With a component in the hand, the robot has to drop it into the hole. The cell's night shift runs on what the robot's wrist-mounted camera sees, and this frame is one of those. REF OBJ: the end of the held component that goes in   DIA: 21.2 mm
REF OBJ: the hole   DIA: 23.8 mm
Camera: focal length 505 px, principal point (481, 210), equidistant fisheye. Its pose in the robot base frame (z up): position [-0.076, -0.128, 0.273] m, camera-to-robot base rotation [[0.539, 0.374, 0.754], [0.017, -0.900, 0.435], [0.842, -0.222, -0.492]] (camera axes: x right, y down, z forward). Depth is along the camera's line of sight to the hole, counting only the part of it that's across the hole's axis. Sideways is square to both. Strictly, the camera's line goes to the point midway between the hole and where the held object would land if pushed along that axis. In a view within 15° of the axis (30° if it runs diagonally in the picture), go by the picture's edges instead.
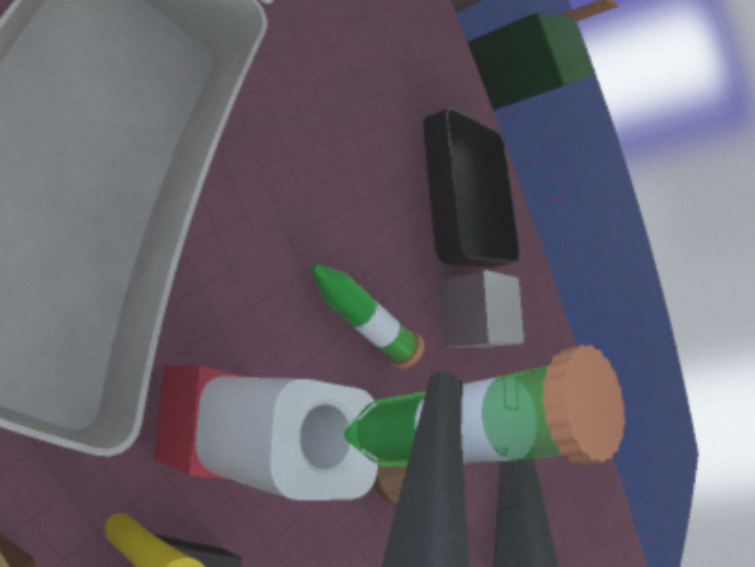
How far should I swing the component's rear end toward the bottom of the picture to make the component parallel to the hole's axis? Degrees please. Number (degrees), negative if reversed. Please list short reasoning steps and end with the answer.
Tip at (350, 435)
50 mm back along its center line: (455, 425)
If it were straight, that would be at (473, 443)
The difference has a component of 16.5 px toward the top of the picture
At about 3.54 px/mm, that's 16.5 / 3.54 = 4.7 mm
Its rear end leans asin(4.7 / 50) = 5° that way, so its tip points toward the bottom of the picture
Answer: 5
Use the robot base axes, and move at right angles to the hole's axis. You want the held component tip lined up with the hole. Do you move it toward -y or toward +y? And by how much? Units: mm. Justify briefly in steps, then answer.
Move toward the bottom of the picture ≈ 1.6 mm, along [-0.02, -1.00, 0.00]
Move further from the camera ≈ -0.3 mm, along [1.00, -0.02, 0.00]
y: 1.6 × -1.0 + -0.3 × -0.02 = -1.6 mm
Answer: -y, 1.6 mm
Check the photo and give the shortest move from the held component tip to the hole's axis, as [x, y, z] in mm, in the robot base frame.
[-0.3, -1.6, 0.0]
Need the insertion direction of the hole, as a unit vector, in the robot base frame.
[0.00, 0.00, -1.00]
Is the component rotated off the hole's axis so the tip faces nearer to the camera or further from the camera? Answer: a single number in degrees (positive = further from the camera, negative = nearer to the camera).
9
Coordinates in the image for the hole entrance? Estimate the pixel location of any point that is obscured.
(330, 437)
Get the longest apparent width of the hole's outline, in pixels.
65 px
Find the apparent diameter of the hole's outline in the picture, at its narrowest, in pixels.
51 px
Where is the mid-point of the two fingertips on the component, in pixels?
(481, 404)
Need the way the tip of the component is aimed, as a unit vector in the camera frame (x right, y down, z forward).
[-0.74, 0.36, 0.56]
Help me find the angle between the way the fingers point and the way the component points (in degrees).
73°
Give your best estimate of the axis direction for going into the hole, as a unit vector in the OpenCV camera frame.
[-0.84, 0.22, 0.49]
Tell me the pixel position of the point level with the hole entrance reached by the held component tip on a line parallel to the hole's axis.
(331, 433)
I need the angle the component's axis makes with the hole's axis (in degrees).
11°
